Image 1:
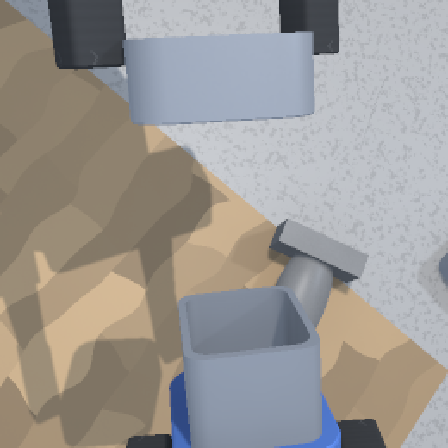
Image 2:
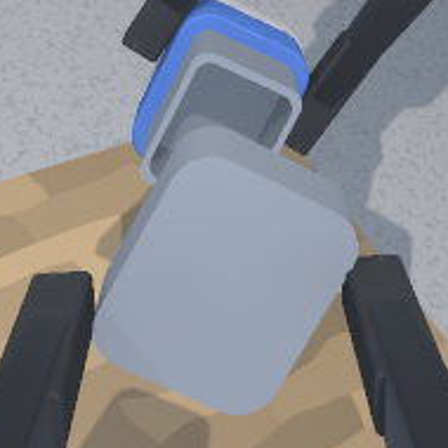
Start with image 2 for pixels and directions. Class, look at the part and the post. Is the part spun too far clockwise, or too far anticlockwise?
clockwise
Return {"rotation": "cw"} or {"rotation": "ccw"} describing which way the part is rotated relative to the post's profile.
{"rotation": "cw"}
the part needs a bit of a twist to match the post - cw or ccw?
ccw
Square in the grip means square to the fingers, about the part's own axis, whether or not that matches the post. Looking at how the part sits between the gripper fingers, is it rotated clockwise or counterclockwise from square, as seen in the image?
Clockwise
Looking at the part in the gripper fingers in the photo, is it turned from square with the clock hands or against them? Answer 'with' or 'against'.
with
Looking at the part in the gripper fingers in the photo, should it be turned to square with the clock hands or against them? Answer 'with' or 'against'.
against
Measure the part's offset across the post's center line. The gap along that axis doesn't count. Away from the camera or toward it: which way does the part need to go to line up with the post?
toward
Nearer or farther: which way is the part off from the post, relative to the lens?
Farther
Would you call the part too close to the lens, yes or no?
No
